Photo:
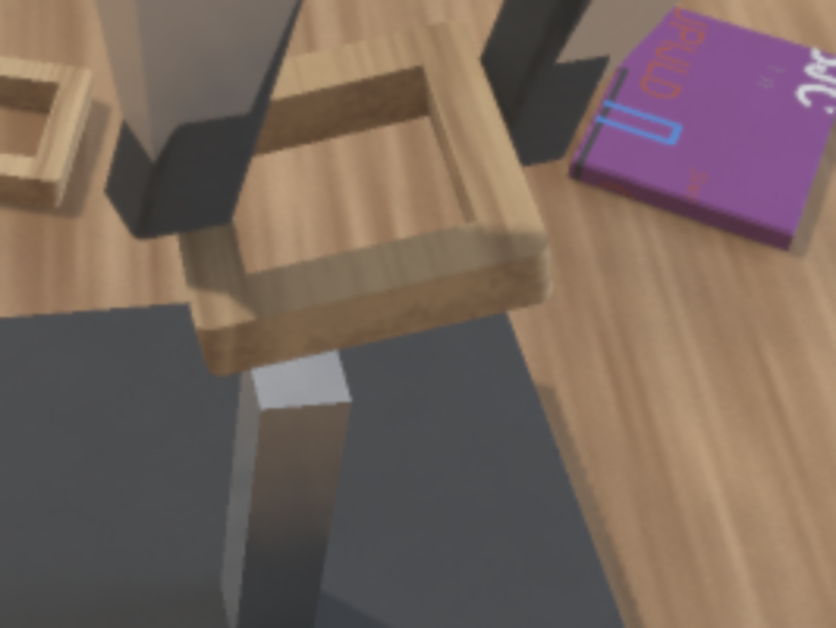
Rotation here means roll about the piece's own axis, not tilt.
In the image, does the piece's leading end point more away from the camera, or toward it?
away

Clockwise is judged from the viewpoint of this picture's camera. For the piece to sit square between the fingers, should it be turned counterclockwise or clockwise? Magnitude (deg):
counterclockwise, 20°

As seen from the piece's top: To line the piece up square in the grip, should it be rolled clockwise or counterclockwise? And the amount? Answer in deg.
counterclockwise, 20°

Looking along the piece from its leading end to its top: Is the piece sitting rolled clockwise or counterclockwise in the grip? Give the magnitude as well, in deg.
counterclockwise, 20°
